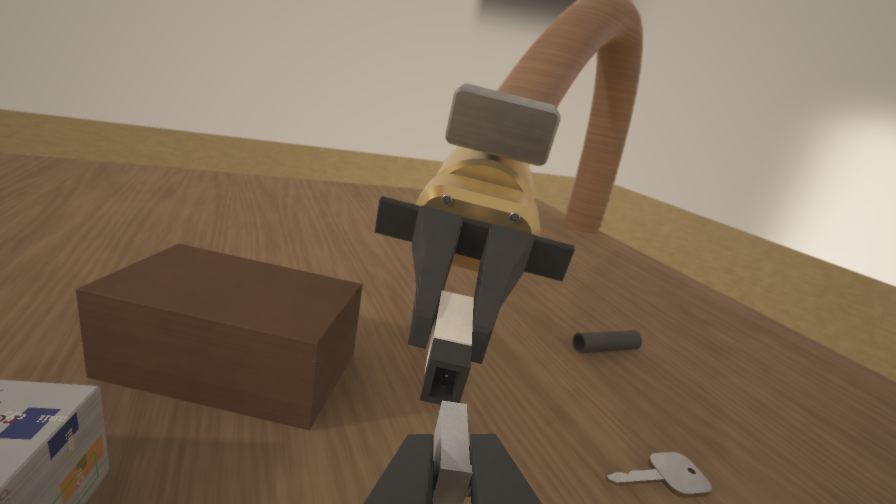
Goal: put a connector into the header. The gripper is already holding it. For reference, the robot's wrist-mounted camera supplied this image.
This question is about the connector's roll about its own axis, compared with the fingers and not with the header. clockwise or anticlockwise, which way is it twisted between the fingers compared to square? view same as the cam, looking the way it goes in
clockwise

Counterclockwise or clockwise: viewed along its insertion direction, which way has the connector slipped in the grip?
It has slipped clockwise in the grip.

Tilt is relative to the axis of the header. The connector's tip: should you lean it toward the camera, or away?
toward

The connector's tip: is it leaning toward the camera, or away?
away

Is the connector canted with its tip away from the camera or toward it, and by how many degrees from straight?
Tip away from the camera, 4°

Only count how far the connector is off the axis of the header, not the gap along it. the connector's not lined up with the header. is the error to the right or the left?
to the right

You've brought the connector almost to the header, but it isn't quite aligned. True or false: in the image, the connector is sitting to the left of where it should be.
False

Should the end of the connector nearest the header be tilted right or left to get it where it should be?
right

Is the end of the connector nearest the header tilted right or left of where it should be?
left
